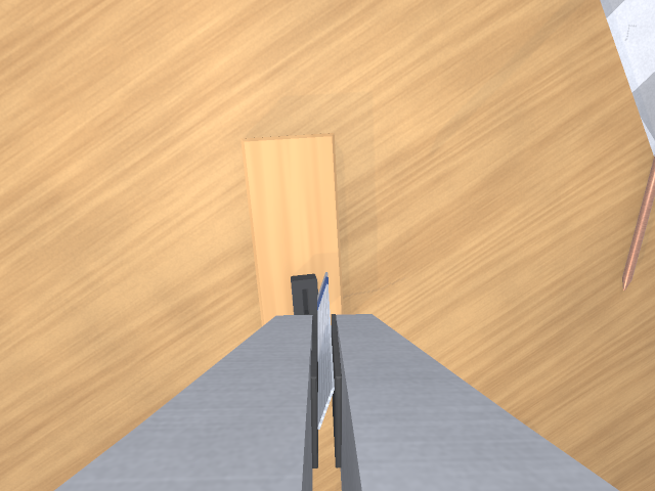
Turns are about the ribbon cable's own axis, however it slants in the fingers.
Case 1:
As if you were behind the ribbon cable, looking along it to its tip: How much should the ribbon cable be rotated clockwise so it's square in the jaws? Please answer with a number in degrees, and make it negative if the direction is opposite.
-18
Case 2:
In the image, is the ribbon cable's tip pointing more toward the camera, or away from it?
Away
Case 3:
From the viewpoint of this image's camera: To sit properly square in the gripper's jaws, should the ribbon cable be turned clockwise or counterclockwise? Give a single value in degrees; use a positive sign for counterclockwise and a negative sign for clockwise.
+18
